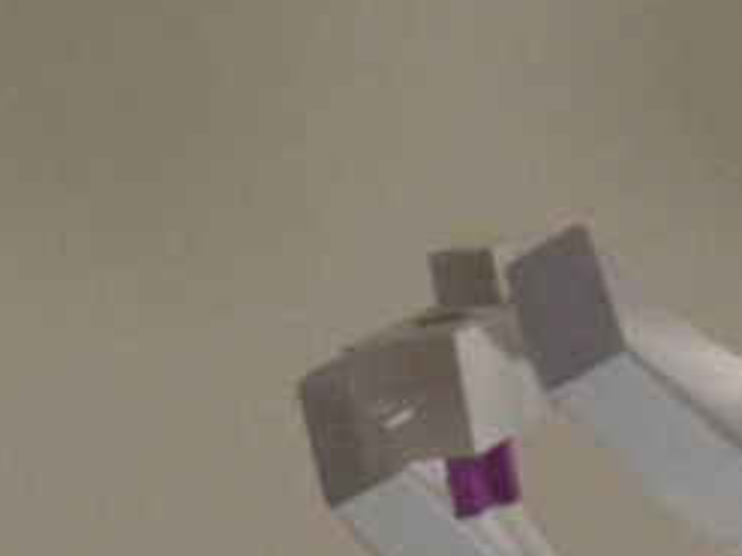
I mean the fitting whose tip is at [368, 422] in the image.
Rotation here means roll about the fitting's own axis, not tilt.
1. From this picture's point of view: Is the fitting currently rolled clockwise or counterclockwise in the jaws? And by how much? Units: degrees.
Clockwise, 20.1°
